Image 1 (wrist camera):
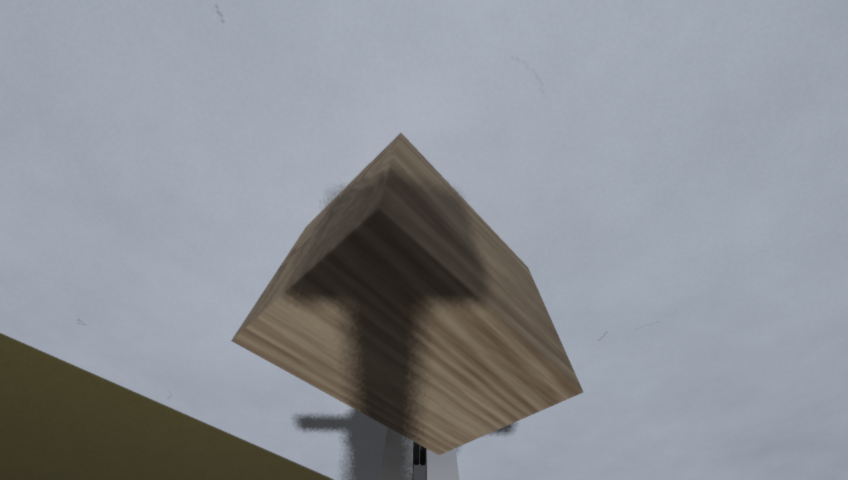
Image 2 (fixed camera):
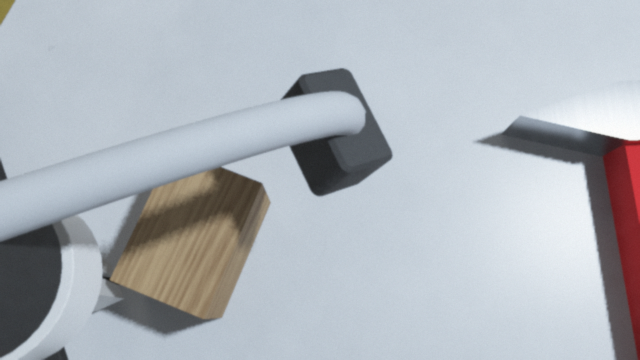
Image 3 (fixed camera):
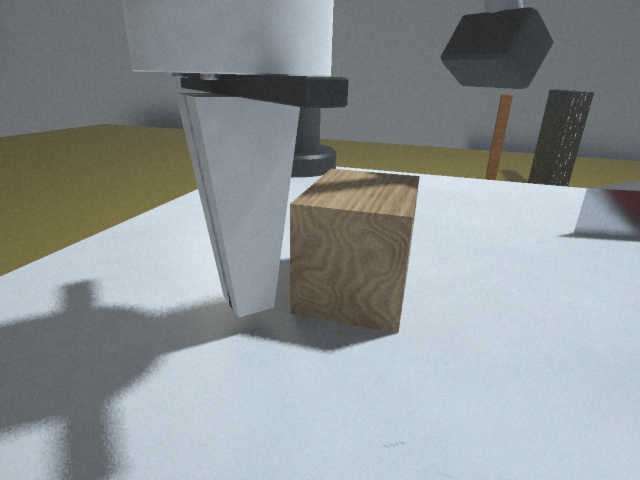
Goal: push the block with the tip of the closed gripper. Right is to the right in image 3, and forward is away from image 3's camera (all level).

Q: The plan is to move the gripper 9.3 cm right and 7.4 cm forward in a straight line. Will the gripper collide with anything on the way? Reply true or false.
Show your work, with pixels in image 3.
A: Path of the gripper's tip: (248, 303) to (433, 238)
Height above the table: 0.7 cm to 0.7 cm
After 0.4 cm, a finger hits the block at (290, 203).
Answer: true
